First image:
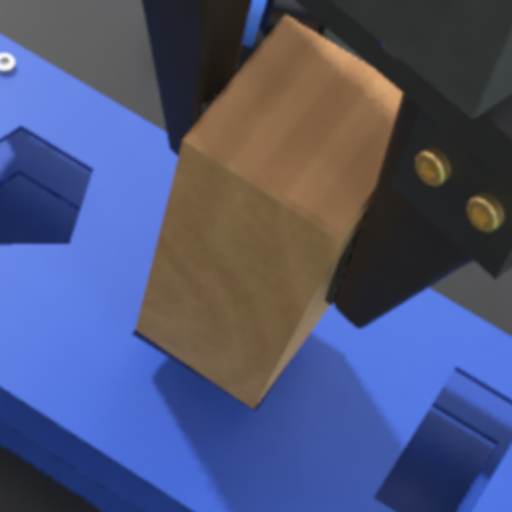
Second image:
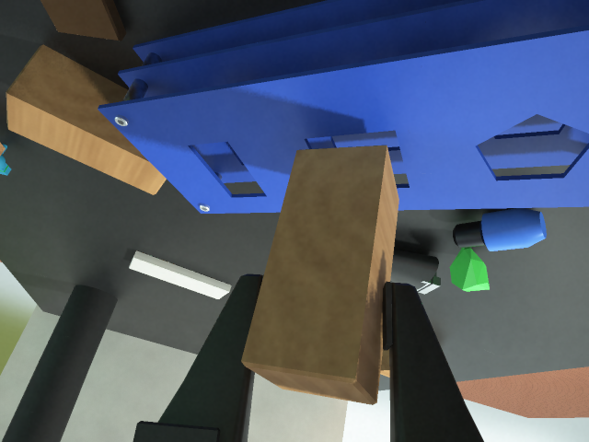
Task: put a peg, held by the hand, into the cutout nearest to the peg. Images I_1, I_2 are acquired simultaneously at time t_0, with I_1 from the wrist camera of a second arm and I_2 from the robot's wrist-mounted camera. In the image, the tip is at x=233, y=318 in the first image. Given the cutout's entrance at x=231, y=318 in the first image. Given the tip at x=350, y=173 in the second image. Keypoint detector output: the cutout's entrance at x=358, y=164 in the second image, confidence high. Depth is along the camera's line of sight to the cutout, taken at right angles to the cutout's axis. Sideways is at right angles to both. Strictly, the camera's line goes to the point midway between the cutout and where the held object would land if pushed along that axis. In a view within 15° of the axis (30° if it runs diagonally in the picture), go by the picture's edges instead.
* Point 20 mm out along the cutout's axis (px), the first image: x=253, y=265
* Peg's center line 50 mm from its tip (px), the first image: x=297, y=162
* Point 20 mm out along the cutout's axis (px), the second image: x=349, y=220
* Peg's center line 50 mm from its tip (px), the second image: x=319, y=343
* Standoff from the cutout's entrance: 5.9 mm
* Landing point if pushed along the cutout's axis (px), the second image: x=353, y=158
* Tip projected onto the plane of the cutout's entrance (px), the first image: x=227, y=333

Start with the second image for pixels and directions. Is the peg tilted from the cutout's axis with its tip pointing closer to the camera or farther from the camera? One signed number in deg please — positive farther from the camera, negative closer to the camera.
0.2

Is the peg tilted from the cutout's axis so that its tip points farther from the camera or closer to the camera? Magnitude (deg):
Farther, 0.2°

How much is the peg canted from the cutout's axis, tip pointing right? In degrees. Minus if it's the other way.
0.1

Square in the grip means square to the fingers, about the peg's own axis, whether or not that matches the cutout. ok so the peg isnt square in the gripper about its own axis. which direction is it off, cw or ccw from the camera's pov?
ccw

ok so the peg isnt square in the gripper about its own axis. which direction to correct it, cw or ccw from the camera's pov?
cw

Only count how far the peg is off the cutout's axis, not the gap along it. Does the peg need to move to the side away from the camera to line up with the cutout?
Yes

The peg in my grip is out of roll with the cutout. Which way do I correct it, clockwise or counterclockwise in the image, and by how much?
Counterclockwise, by 2.2°.

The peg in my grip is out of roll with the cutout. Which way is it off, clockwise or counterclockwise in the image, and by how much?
Clockwise, by 2.2°.
